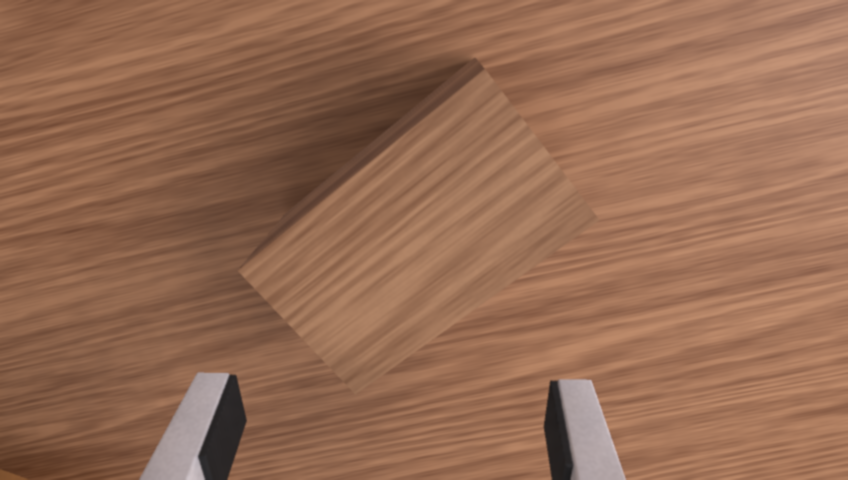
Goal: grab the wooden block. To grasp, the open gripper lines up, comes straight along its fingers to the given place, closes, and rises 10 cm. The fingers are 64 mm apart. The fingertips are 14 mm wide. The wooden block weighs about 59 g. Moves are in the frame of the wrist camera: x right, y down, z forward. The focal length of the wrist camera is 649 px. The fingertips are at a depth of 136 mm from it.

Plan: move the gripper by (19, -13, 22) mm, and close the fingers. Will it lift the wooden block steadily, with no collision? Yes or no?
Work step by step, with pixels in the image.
Open fingertips: (345, 320) and (607, 324)
Their height above the table: 20 mm
Way in: a finger hits the wooden block at (329, 366).
Answer: No
